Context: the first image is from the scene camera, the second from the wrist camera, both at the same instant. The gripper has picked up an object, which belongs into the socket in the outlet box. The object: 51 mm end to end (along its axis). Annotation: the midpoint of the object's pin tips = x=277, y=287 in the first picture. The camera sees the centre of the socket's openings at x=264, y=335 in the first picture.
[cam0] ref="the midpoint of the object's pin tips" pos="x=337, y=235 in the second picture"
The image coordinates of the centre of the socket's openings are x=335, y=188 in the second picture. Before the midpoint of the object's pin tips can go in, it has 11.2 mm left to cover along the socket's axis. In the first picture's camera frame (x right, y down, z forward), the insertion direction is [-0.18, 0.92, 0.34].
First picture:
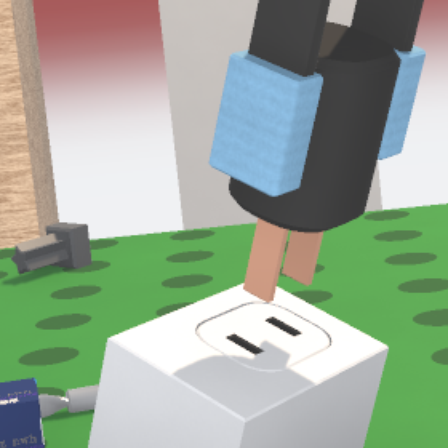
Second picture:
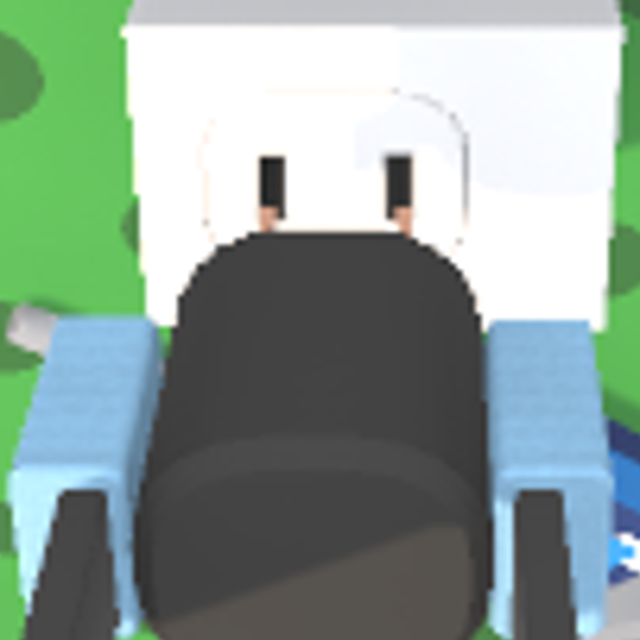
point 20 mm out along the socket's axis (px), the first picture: x=284, y=245
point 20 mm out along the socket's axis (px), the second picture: x=327, y=291
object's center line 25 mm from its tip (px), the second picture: x=326, y=381
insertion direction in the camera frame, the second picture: [0.00, -0.52, 0.85]
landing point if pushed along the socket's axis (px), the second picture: x=341, y=180
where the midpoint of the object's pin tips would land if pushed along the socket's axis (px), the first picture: x=266, y=338
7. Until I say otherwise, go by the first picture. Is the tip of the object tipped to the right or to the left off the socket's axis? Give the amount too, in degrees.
0°
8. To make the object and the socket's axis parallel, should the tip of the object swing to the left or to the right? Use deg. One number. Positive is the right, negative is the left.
0
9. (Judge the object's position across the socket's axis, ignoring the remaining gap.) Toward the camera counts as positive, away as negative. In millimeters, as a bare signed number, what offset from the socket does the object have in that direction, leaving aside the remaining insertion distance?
1
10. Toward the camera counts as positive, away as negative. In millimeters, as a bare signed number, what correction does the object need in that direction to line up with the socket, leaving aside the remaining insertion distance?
-1
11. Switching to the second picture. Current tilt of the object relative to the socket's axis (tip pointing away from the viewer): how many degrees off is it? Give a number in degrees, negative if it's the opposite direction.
0
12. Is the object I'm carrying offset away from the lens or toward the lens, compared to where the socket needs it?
It's offset toward the lens.
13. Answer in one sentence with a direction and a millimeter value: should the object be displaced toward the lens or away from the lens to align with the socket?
It should be displaced 1 mm away from the lens.
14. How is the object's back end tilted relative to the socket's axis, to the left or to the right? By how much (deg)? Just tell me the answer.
0°
